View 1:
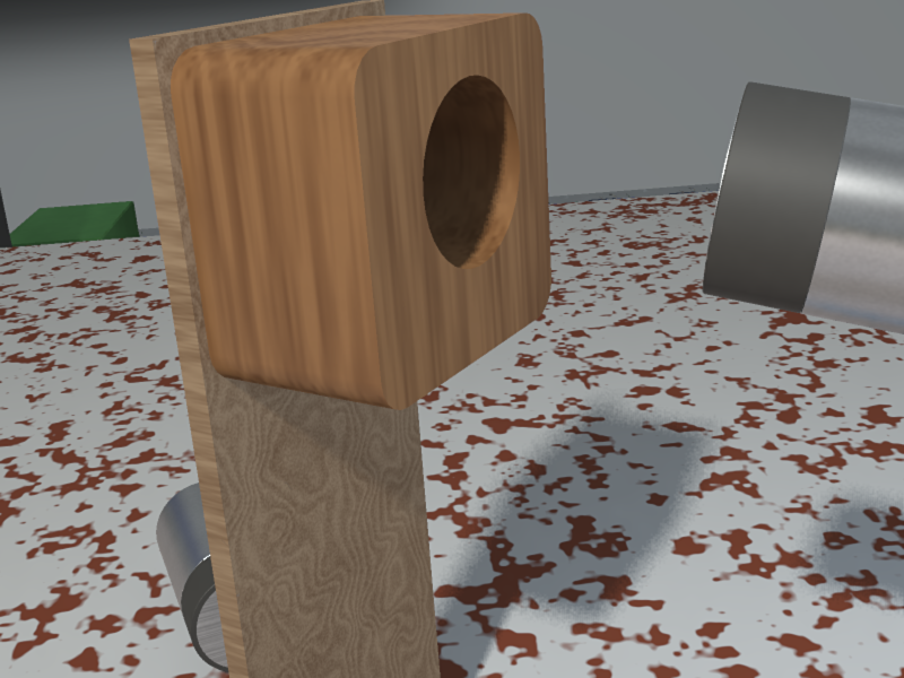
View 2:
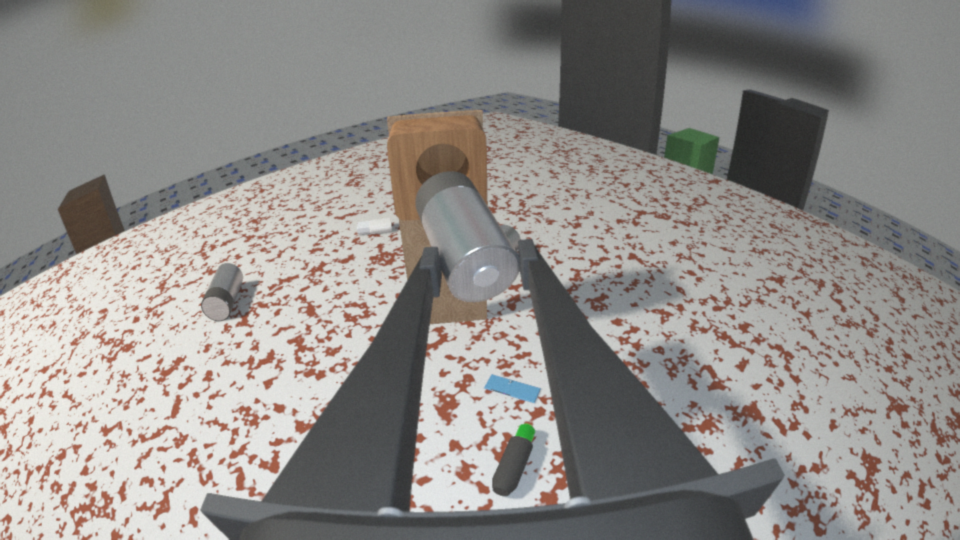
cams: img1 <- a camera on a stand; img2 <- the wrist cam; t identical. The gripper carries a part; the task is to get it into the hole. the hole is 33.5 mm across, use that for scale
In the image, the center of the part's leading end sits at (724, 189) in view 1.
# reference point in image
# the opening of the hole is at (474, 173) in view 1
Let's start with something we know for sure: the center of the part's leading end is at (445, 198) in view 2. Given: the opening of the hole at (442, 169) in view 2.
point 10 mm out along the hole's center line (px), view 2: (443, 174)
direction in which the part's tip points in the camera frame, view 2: [-0.34, -0.66, 0.67]
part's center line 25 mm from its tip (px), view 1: (892, 219)
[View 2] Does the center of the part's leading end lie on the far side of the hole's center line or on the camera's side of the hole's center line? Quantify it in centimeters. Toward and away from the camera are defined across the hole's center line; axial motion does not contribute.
0.0 cm
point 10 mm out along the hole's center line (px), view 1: (525, 176)
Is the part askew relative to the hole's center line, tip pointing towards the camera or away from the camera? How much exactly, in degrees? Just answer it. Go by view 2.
towards, 11°
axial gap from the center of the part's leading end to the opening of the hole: 4.5 cm
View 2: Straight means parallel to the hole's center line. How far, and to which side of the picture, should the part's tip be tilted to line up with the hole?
13° to the right
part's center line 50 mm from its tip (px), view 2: (477, 258)
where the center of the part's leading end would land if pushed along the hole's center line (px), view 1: (474, 173)
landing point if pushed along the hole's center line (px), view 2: (442, 169)
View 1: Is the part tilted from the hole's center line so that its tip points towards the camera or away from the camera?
towards
